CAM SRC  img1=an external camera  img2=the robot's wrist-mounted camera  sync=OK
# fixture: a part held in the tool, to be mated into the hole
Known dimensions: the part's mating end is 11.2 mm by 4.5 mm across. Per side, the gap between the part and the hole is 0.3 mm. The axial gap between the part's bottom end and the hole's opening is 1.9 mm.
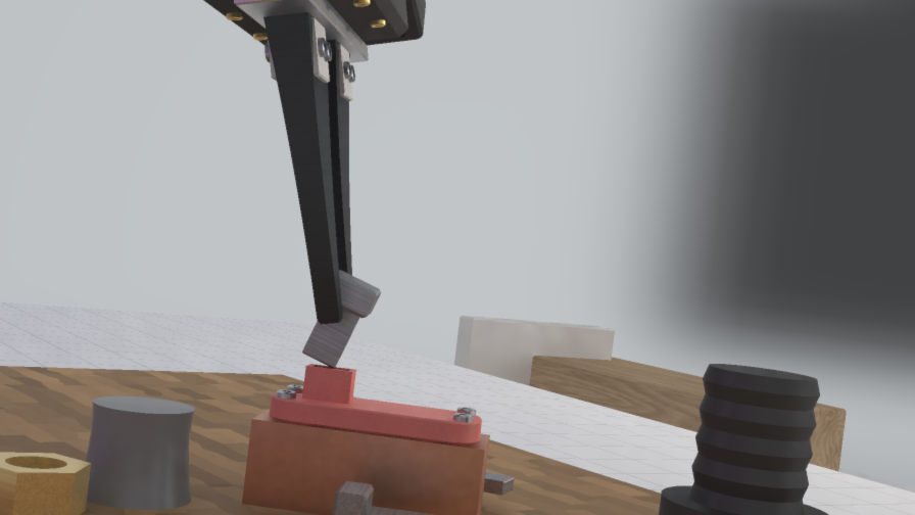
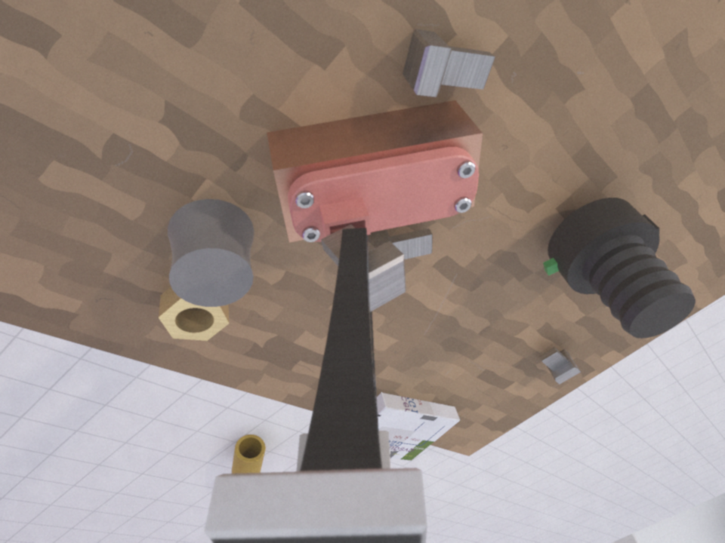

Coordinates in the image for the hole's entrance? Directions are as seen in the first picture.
(331, 367)

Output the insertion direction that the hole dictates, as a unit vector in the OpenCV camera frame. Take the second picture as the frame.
[-0.21, -0.68, 0.71]

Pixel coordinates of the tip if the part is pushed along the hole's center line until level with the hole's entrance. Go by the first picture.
(317, 366)

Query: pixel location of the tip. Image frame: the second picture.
(336, 236)

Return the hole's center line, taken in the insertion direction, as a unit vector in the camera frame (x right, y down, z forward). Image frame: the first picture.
[-0.12, 0.99, 0.02]

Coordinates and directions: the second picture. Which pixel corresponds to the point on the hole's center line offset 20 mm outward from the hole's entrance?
(361, 270)

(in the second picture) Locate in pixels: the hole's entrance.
(348, 229)

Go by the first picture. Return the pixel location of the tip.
(318, 360)

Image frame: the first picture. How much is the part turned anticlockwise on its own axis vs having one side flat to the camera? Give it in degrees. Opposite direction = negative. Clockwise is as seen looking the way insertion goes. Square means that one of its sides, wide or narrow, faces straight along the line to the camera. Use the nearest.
-4

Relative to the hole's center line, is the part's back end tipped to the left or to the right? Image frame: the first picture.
Right

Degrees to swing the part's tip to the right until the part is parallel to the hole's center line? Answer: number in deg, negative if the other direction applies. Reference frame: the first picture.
19

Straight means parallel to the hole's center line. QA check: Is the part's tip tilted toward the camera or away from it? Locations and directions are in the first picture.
The tip is tilted 4° away from the camera.

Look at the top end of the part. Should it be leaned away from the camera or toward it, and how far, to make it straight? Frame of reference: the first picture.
Away from the camera, 4 degrees

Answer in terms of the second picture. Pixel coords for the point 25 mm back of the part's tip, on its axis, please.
(379, 281)

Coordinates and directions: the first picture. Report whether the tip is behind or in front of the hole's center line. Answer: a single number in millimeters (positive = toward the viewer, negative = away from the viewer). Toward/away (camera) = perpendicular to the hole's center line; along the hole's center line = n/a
0

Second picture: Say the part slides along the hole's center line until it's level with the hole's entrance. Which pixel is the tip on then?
(335, 232)

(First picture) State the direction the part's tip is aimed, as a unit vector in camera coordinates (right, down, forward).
[-0.44, 0.89, 0.05]

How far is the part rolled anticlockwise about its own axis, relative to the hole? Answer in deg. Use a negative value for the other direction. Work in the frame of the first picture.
3

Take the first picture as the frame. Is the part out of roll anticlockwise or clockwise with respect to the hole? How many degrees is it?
Anticlockwise, 3 degrees

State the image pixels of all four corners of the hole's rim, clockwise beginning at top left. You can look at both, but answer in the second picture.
(329, 226), (365, 219), (366, 231), (331, 238)

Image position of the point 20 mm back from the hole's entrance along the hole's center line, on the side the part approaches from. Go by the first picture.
(338, 304)
